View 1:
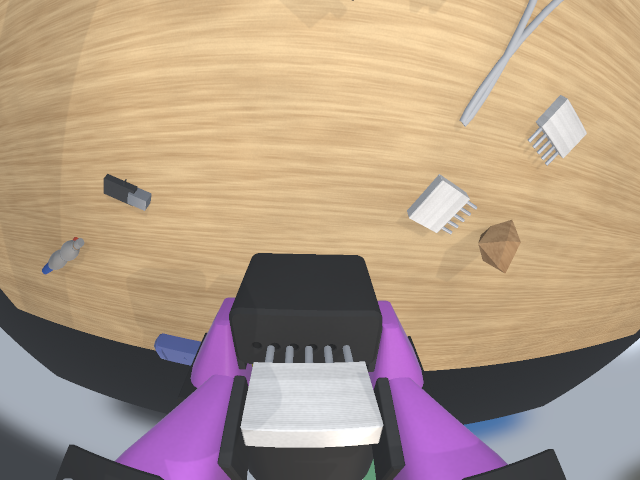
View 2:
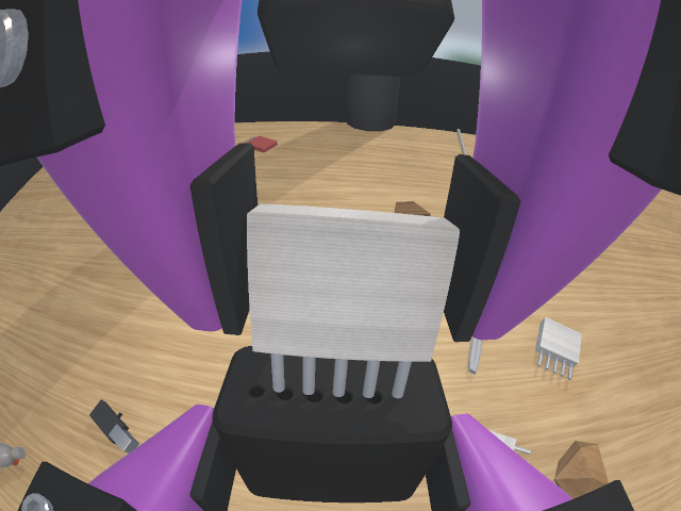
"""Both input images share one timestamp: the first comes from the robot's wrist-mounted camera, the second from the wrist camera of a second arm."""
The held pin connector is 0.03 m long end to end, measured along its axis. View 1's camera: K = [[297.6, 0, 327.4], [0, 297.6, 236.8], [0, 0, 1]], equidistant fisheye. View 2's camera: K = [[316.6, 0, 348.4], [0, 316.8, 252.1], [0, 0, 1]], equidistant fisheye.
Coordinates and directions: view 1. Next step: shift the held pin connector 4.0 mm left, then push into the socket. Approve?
Not yet. Tilt the held pin connector's tail end 8° to the far side, pivoting on its leading end. Then make that move, and push it straight in.
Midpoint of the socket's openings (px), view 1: [293, 347]
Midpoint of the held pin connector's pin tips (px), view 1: [308, 348]
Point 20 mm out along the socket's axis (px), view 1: [289, 407]
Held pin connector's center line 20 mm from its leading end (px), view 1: [310, 402]
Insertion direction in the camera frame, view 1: [-0.04, -0.39, 0.92]
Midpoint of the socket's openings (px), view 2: [314, 395]
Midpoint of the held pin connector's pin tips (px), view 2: [338, 392]
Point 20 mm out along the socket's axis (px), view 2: [312, 302]
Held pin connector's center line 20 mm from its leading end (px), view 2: [348, 287]
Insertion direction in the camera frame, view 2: [-0.05, 0.89, 0.45]
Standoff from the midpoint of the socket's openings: 0.6 mm
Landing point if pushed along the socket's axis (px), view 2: [338, 395]
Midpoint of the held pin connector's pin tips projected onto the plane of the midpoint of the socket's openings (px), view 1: [308, 347]

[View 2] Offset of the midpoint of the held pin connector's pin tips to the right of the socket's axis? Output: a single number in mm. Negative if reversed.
4.1

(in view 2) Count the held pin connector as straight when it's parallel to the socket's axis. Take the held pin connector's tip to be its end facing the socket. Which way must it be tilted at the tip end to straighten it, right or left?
right

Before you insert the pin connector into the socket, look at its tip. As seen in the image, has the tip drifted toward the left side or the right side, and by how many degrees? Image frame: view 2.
The left side, 2 degrees
